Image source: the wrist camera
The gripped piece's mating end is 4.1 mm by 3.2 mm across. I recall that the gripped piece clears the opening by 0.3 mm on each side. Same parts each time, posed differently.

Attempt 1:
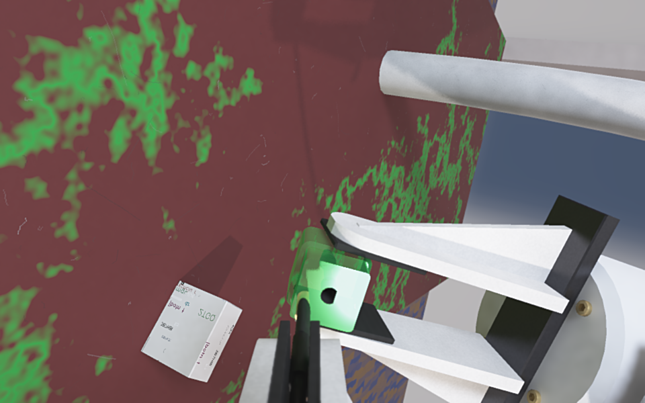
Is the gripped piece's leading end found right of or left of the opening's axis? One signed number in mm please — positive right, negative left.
-6.6

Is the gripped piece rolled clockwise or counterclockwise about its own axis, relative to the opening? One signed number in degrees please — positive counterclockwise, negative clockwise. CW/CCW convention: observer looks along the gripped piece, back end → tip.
19

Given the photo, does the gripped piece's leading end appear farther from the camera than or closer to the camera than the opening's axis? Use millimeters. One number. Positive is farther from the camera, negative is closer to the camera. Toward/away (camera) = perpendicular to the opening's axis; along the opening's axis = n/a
0.2
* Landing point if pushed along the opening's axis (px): (304, 296)
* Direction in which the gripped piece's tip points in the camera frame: [-0.01, -0.25, 0.97]
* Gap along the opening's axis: 0.6 mm

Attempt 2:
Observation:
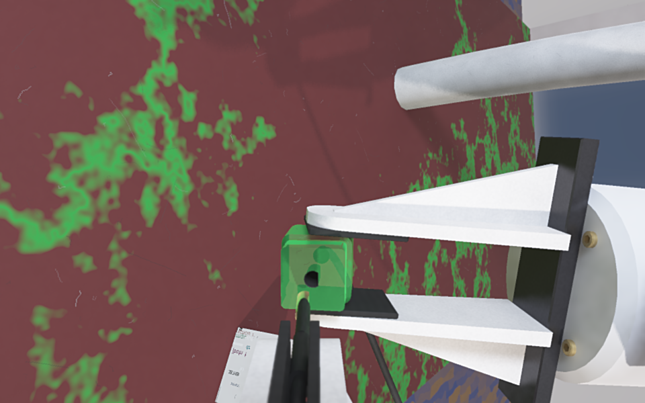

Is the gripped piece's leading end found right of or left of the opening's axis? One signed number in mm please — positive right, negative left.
-0.3

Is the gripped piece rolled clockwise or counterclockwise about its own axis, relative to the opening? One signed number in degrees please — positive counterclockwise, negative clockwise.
0

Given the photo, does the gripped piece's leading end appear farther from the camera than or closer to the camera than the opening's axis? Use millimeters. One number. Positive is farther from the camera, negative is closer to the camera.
3.4
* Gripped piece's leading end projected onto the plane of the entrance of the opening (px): (307, 289)
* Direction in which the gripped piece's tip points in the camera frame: [-0.01, -0.25, 0.97]
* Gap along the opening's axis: 6.1 mm

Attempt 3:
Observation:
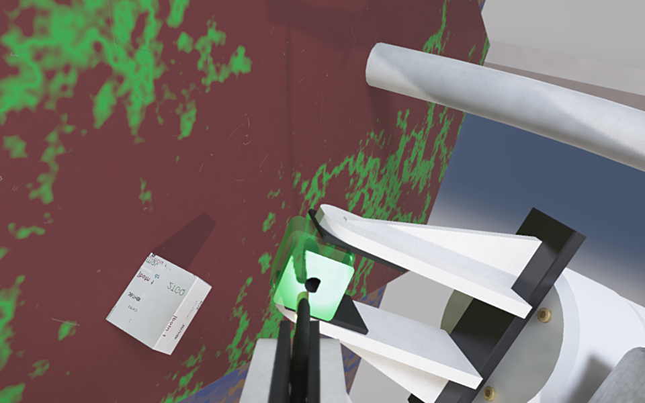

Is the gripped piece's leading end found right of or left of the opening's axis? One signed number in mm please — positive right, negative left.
-2.5

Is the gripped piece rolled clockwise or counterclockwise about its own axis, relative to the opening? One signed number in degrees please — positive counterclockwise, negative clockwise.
22

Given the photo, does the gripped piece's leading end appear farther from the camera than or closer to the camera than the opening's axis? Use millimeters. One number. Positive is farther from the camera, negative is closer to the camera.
0.6
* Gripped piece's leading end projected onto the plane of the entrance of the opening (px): (304, 287)
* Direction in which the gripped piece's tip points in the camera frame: [-0.01, -0.25, 0.97]
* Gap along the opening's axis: 5.9 mm
